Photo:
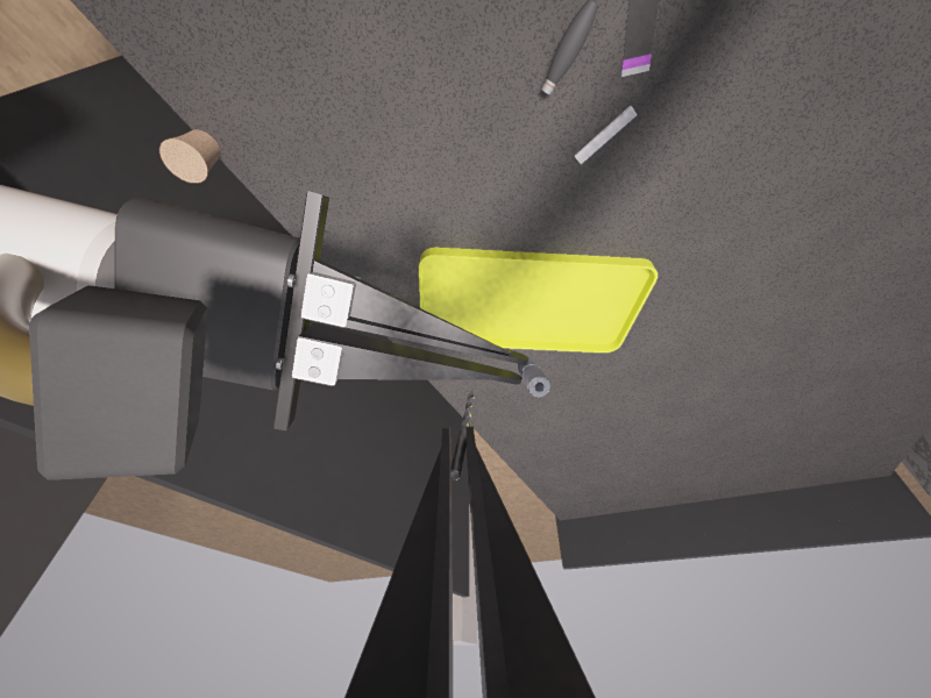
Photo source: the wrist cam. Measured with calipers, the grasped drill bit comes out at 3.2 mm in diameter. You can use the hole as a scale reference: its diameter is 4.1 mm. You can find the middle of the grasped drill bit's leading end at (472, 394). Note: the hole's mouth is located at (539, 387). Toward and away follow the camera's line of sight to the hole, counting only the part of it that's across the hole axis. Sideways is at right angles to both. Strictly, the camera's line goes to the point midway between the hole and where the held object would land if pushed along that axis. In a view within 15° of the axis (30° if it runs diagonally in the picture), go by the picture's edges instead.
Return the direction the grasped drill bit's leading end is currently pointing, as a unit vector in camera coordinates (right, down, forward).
[0.12, -0.30, 0.95]
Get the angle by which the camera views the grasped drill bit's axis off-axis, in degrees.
24.5°
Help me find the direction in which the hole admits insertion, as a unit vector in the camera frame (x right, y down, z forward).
[-0.02, -0.29, 0.96]
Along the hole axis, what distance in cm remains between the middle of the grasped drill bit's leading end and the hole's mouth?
0.03 cm
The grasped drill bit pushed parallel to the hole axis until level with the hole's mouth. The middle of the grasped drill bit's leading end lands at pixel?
(472, 394)
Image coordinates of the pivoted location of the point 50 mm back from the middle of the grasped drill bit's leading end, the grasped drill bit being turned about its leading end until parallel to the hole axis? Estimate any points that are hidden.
(481, 464)
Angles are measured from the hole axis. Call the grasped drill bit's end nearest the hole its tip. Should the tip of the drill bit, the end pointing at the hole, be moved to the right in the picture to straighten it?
No
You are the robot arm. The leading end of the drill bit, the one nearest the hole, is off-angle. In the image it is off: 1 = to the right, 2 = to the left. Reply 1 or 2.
1
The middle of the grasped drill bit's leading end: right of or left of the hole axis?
left
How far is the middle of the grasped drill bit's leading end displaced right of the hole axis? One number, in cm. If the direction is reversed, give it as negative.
-2.71
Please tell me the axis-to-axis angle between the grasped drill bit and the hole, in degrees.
8.1°
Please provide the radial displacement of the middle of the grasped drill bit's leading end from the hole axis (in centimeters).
2.79 cm
